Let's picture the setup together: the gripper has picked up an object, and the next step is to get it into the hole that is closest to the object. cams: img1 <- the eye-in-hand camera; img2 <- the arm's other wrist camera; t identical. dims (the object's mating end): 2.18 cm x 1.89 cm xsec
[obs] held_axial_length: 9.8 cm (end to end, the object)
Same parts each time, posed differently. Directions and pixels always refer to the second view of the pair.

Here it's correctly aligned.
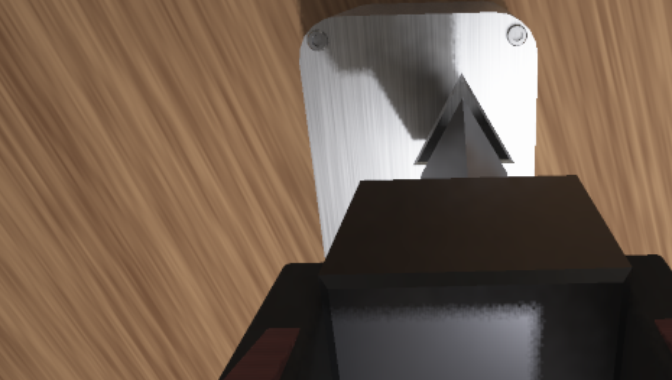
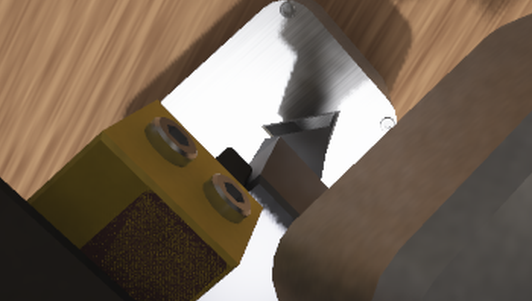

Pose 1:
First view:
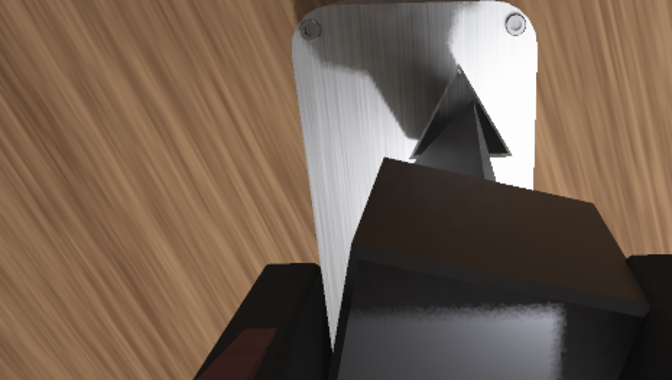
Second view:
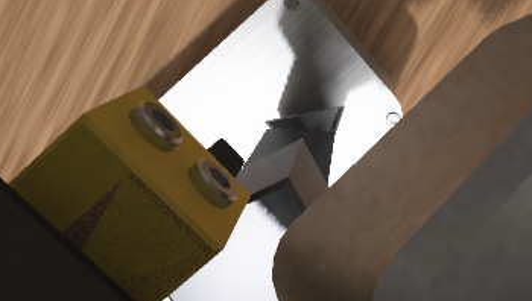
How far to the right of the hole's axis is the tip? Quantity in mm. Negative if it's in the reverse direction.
-2.1
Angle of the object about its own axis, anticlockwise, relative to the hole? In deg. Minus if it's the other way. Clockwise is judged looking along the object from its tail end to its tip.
-14.5
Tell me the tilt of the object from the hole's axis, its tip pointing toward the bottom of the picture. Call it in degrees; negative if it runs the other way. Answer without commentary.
0.0
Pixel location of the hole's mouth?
[309, 136]
